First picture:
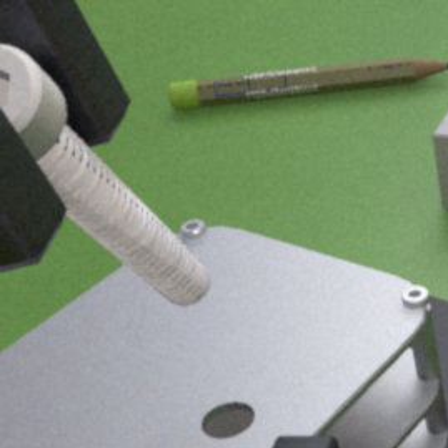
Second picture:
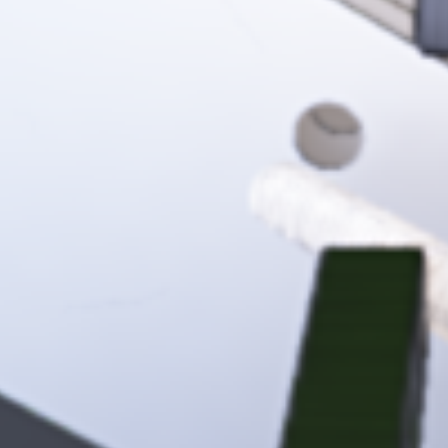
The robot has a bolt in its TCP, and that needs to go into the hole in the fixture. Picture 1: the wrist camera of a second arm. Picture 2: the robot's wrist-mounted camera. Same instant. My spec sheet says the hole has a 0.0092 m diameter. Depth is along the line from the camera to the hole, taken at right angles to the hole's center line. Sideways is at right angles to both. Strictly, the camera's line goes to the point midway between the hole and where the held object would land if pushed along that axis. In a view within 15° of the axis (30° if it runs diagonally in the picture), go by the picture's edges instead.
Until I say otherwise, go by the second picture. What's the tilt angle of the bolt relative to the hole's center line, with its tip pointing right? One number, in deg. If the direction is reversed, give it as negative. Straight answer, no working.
-30
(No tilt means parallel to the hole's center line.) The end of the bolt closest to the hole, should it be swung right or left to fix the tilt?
It should be swung right.
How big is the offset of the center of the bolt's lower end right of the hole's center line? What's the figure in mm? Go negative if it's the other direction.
-2.5
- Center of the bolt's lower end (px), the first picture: (187, 283)
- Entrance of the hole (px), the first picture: (228, 419)
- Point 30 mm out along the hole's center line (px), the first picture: (176, 278)
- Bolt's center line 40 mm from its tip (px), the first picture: (54, 160)
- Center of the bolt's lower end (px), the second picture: (280, 193)
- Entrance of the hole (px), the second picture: (328, 136)
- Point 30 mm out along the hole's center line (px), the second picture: (300, 202)
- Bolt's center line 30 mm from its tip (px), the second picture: (412, 271)
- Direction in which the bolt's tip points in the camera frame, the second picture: [-0.54, -0.25, 0.80]
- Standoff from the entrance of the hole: 27.2 mm
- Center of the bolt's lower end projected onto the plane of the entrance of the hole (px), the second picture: (308, 134)
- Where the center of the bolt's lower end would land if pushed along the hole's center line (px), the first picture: (232, 409)
